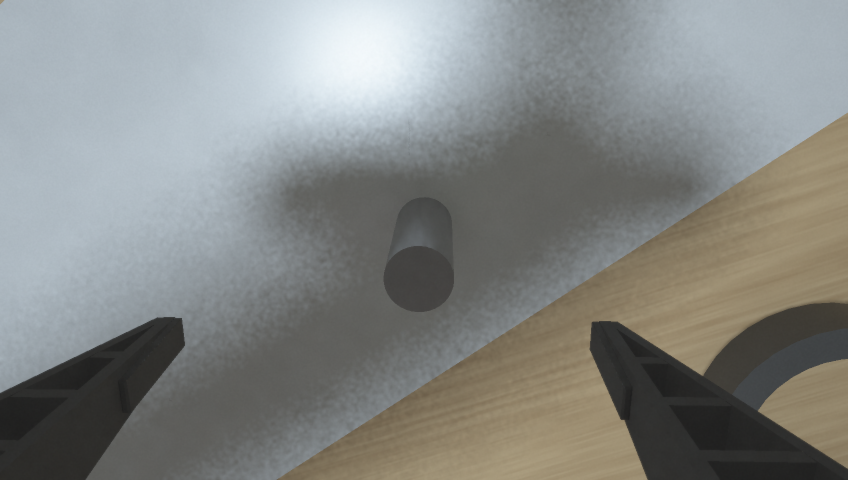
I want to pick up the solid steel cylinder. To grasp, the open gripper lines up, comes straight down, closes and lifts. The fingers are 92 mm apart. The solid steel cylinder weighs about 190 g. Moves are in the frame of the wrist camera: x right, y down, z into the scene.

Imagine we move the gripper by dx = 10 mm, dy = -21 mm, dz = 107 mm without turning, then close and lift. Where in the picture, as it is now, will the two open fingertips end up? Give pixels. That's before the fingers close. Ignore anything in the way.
(306, 238) and (548, 240)

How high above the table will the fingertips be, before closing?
17 mm

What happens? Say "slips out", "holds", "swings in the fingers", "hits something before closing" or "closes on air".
holds
